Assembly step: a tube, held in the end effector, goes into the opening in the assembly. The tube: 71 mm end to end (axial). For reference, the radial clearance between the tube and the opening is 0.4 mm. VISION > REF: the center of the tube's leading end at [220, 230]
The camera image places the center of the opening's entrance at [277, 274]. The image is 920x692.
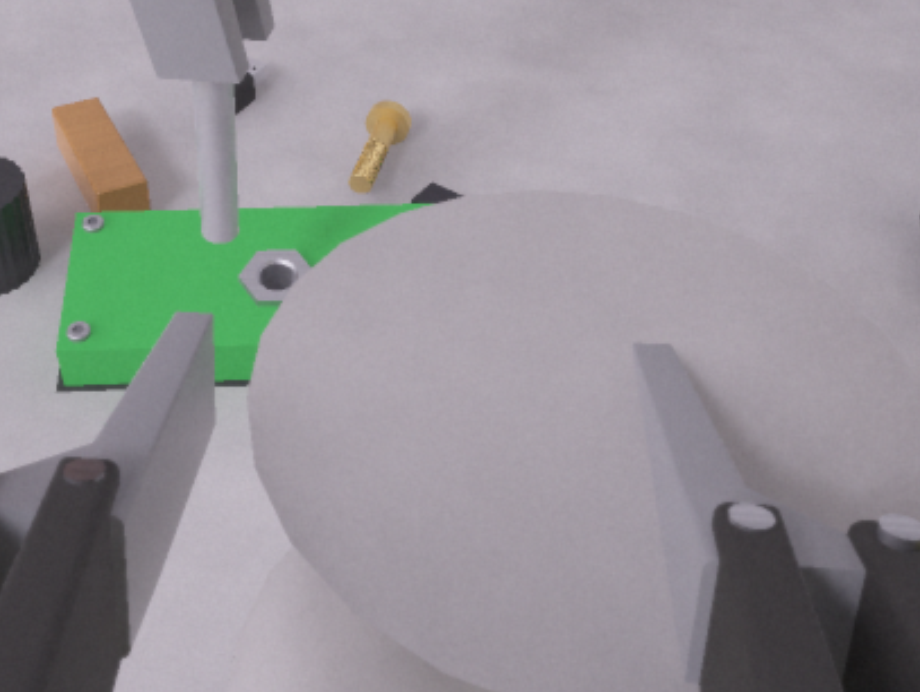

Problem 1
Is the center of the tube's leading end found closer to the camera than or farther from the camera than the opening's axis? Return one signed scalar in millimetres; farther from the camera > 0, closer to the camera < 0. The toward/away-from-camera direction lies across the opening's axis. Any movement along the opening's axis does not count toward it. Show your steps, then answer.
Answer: Tip at [220, 230], opening at [277, 274]
Gap along the axis ≈ 35.3 mm
Pushed straight in, it lands at [227, 324]
Its miss has a component of 46.3 px closer to the camera
Scale that way ≈ 2.84 px/mm
Offset = 46.3 / 2.84 = 16.3 mm
Answer: -16.3

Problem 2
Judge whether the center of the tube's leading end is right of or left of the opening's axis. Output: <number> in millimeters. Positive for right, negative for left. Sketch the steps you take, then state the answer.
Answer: Tip at [220, 230], opening at [277, 274]
Gap along the axis ≈ 35.3 mm
Pushed straight in, it lands at [227, 324]
Its miss has a component of 52.0 px left
Scale that way ≈ 3.75 px/mm
Offset = 52.0 / 3.75 = 13.9 mm
Answer: -13.9

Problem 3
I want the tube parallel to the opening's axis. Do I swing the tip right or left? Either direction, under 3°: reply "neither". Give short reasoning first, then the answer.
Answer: Tip at [220, 230]
30 mm back along its center line: [215, 132]
If it were straight, that would be at [212, 136]
The difference has a component of 2.8 px right
At about 4.51 px/mm, that's 2.8 / 4.51 = 0.6 mm
Its back end leans asin(0.6 / 30) = 1° that way, so its tip points left
Answer: neither
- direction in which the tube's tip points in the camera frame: [-0.02, 0.74, 0.67]
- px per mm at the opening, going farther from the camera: 2.7
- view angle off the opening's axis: 42°
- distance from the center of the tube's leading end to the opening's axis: 21.4 mm
